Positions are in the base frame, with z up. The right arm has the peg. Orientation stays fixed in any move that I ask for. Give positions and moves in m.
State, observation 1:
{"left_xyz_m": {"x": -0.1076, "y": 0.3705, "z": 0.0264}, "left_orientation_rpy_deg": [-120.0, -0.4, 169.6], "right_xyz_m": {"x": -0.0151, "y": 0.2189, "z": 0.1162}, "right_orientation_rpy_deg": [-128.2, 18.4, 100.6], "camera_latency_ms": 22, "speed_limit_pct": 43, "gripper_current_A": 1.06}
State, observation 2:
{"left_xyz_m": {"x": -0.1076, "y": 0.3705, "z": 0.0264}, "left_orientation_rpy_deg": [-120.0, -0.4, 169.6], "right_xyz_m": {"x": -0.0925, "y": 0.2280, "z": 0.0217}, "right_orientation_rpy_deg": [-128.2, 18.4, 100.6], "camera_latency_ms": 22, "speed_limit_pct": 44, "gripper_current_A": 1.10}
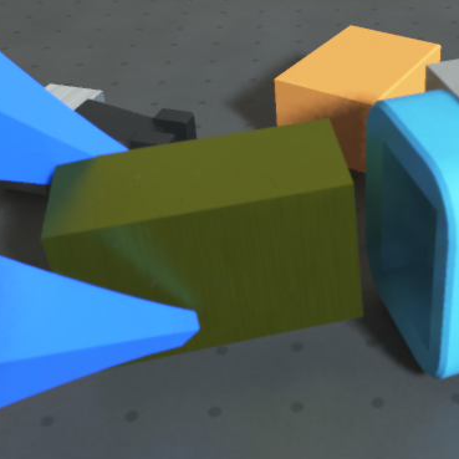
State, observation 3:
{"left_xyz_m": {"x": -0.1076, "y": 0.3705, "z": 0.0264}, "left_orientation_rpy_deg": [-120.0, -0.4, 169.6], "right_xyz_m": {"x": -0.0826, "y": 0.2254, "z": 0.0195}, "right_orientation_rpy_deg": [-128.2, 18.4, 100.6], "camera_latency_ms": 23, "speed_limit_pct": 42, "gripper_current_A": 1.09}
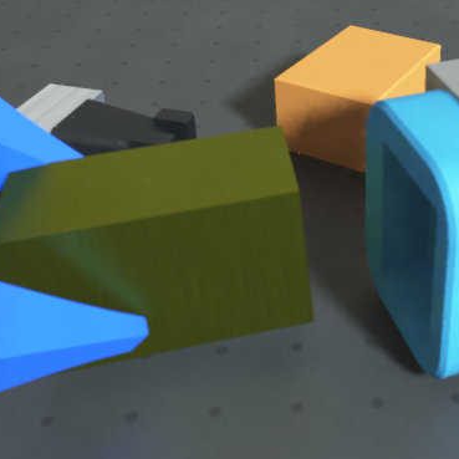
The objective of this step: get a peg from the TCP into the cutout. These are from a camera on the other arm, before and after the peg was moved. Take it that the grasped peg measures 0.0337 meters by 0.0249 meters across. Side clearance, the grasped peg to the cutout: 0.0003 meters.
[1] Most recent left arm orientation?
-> [-120.0, -0.4, 169.6]

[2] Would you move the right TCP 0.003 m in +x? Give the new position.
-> {"x": -0.0796, "y": 0.2254, "z": 0.0195}
